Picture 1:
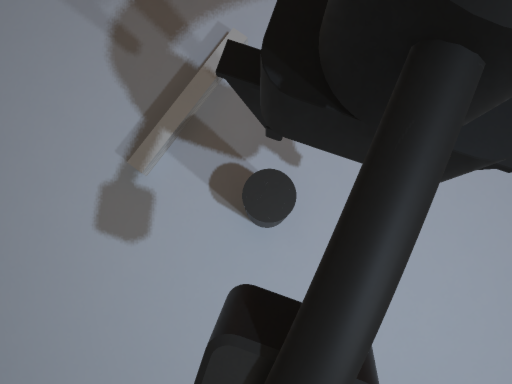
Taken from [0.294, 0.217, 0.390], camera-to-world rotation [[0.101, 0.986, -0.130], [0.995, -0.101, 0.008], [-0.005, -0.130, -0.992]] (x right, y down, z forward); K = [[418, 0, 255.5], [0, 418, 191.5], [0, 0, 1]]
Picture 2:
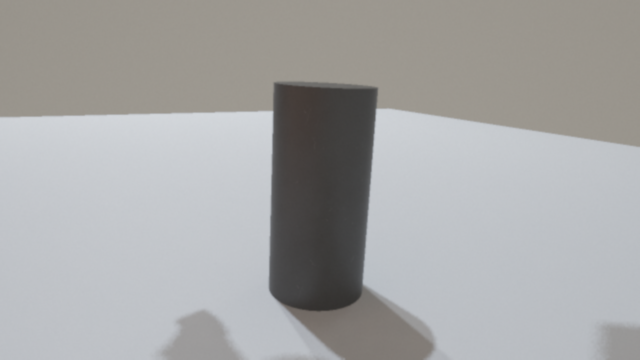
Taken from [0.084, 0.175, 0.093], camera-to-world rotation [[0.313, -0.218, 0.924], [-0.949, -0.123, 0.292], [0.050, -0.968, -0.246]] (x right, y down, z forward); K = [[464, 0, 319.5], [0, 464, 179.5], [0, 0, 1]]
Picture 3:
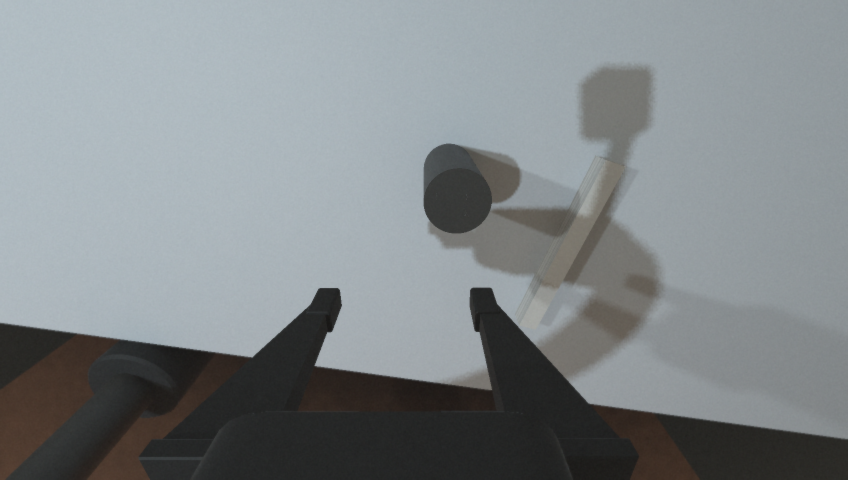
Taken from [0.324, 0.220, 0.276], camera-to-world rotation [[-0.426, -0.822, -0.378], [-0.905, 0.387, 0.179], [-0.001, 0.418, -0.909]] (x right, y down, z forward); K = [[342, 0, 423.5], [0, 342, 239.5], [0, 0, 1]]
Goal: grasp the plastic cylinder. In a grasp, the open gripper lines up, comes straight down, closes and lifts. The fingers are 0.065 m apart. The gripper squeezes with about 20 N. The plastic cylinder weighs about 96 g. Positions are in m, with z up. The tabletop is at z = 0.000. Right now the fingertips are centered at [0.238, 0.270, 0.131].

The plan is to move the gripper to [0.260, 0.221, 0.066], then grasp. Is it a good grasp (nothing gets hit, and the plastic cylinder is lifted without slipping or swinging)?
Yes.

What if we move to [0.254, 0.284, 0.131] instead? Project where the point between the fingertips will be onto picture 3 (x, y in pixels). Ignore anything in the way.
[367, 283]

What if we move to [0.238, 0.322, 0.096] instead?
[334, 294]

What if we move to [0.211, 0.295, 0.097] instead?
[392, 313]

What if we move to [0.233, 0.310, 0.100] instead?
[353, 298]

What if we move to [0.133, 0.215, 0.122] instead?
[562, 387]

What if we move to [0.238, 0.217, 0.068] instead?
[484, 212]

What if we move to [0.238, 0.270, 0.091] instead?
[408, 259]
